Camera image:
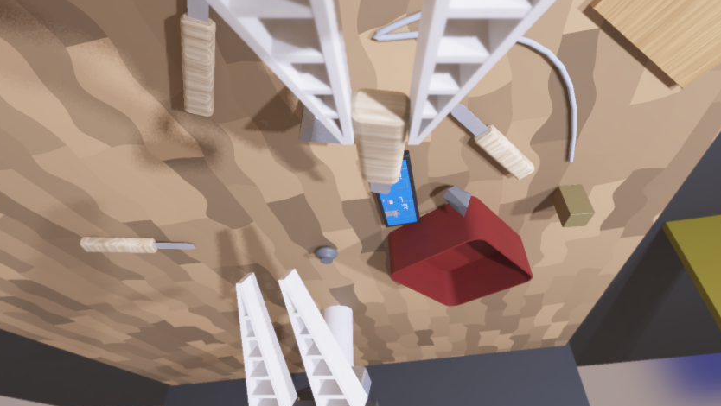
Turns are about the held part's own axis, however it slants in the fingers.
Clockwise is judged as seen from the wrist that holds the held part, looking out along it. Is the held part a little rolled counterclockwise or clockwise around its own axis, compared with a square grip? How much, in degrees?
6° clockwise

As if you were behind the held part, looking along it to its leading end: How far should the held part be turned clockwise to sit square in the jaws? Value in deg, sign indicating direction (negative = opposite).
-6

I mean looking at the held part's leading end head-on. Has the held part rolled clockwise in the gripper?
no
